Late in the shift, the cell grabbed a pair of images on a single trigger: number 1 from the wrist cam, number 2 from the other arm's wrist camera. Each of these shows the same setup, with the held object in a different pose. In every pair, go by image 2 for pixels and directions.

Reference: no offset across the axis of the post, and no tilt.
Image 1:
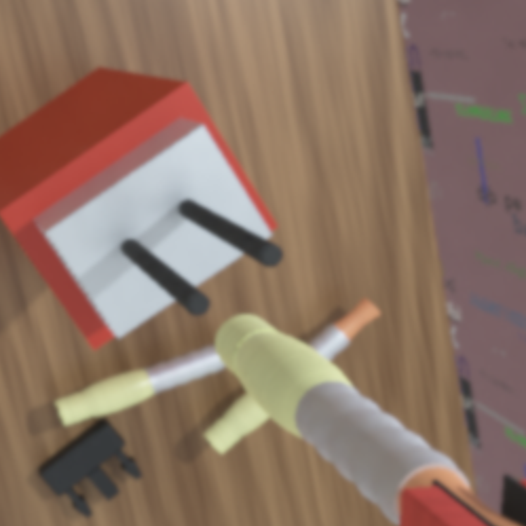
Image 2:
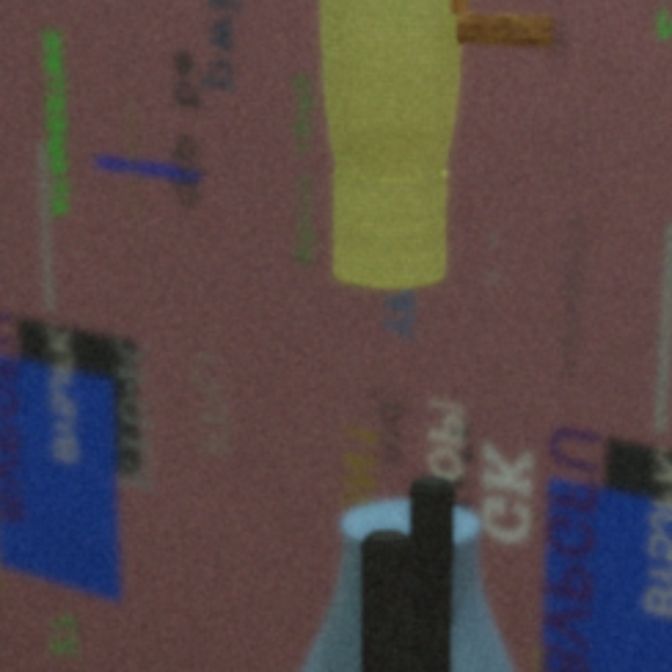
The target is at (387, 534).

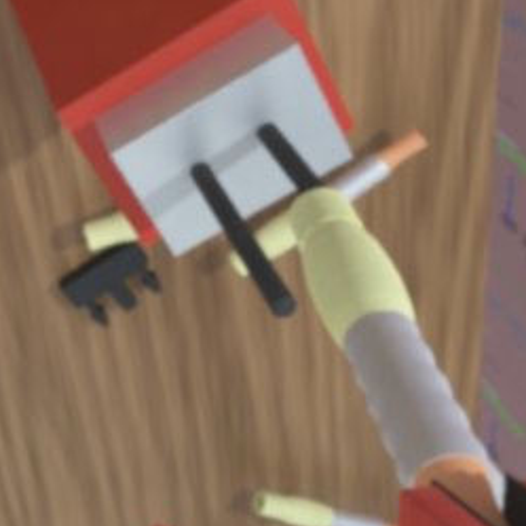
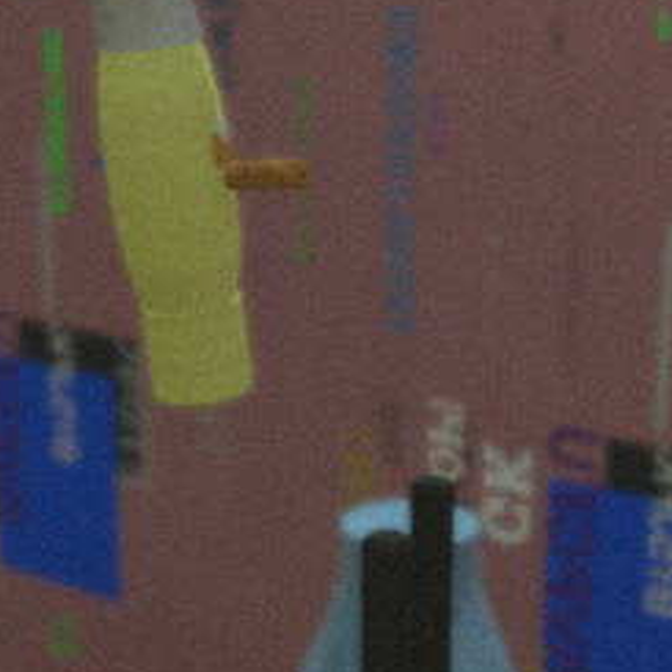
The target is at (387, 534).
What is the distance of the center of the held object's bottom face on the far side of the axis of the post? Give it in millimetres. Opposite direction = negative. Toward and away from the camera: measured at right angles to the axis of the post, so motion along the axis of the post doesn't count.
21.8
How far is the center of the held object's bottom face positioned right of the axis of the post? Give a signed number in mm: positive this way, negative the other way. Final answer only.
-20.3
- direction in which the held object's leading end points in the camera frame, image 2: [0.09, 0.91, 0.40]

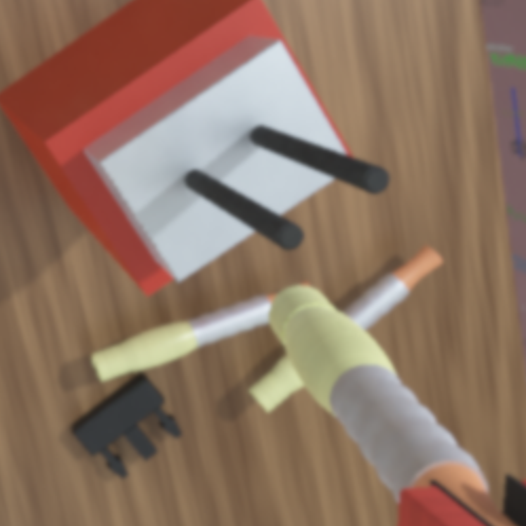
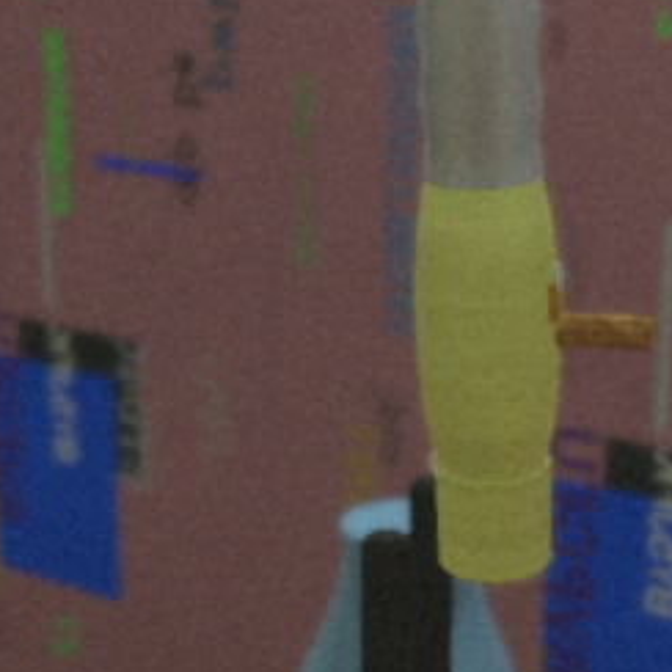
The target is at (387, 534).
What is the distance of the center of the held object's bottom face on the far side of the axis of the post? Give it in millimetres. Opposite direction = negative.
-9.9
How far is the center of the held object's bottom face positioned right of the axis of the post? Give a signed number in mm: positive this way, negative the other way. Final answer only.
11.5
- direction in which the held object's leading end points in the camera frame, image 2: [0.04, 0.91, 0.41]

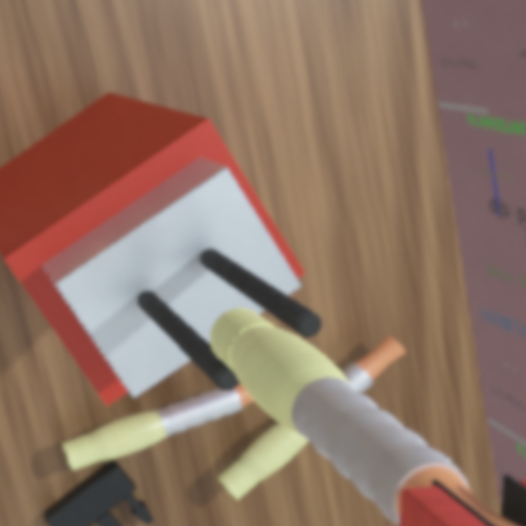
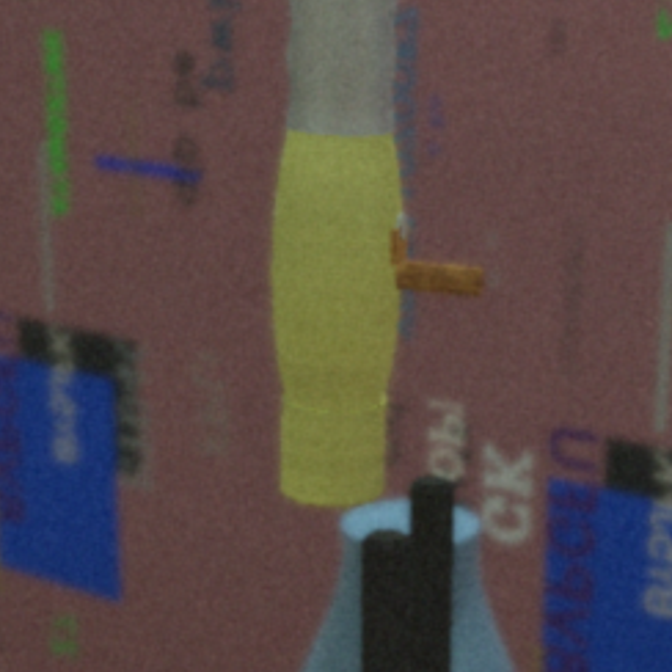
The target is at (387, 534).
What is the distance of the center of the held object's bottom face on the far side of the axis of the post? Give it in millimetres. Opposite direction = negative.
8.2
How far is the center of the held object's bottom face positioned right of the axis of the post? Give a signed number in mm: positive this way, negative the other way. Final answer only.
-6.0
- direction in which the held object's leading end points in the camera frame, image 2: [-0.04, 0.95, 0.32]
